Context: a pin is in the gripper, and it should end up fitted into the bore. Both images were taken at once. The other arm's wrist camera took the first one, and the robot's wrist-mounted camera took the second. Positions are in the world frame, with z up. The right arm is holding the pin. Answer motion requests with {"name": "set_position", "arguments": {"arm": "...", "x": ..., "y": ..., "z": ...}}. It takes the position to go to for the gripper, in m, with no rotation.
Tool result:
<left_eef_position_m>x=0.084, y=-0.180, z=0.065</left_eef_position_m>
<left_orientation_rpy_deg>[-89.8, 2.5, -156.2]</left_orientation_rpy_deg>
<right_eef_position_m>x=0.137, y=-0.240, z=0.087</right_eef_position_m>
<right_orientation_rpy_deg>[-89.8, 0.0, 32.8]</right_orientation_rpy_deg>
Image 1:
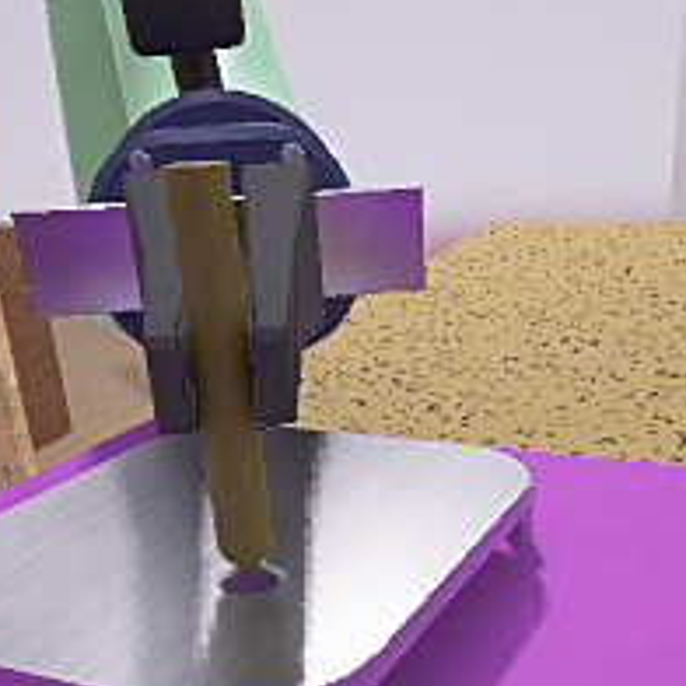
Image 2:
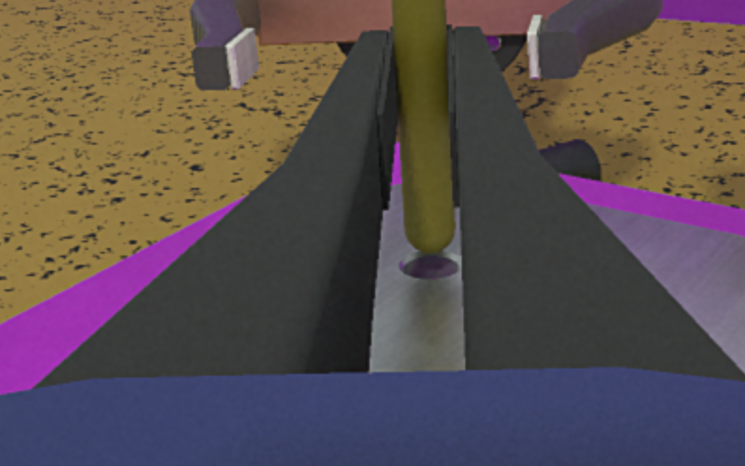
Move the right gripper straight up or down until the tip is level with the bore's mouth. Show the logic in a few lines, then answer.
Now at x=0.137, y=-0.240, z=0.087
Move by x=0.000, y=0.000, z=-0.002
x: 0.137 + 0.000 = 0.137
y: -0.240 + 0.000 = -0.240
z: 0.087 - 0.002 = 0.085
=> {"name": "set_position", "arguments": {"arm": "right", "x": 0.137, "y": -0.240, "z": 0.085}}
